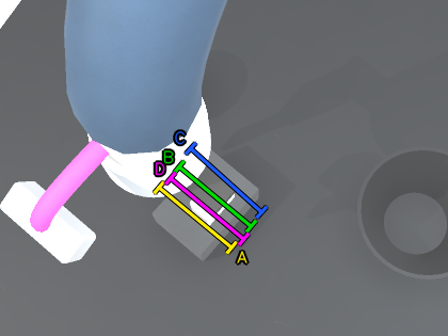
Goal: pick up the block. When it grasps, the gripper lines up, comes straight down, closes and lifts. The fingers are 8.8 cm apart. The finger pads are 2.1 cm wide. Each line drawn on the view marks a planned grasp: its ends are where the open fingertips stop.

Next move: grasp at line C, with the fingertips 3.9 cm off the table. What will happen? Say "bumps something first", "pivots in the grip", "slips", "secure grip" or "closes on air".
closes on air
